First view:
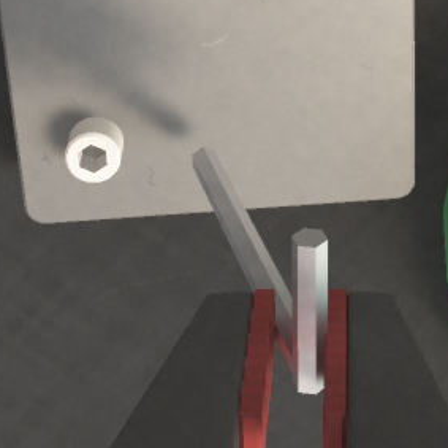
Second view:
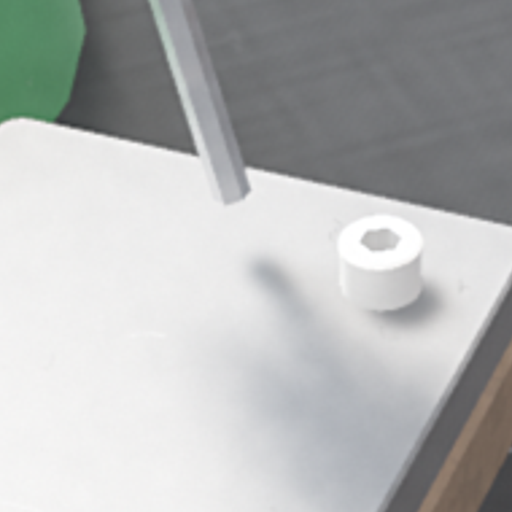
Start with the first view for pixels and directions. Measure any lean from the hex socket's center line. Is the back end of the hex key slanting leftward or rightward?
It slants rightward.

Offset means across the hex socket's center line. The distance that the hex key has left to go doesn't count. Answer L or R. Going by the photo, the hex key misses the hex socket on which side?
R

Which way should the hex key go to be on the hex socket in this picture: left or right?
left
